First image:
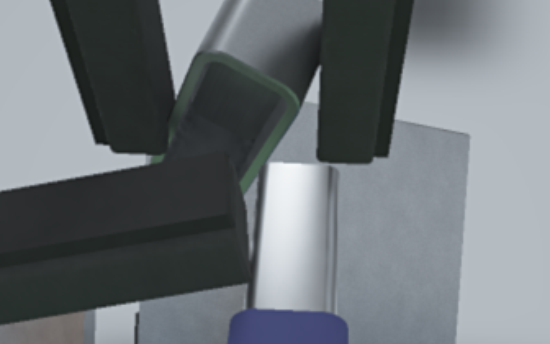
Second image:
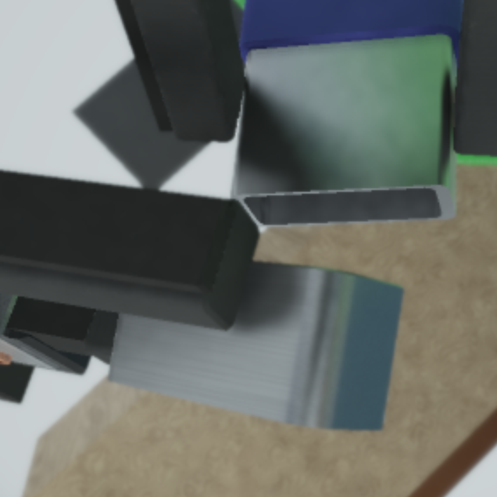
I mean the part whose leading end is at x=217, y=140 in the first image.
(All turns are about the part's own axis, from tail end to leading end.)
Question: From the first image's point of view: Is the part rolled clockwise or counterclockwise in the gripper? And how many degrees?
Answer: Clockwise, 21°
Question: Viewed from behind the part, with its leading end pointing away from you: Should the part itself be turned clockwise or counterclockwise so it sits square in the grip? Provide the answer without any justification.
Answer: Clockwise
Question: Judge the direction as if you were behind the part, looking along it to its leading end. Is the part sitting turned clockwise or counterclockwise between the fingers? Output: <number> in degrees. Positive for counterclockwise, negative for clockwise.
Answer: 21
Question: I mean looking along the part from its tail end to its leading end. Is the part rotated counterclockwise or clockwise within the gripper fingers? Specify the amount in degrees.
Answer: Counterclockwise, 21°
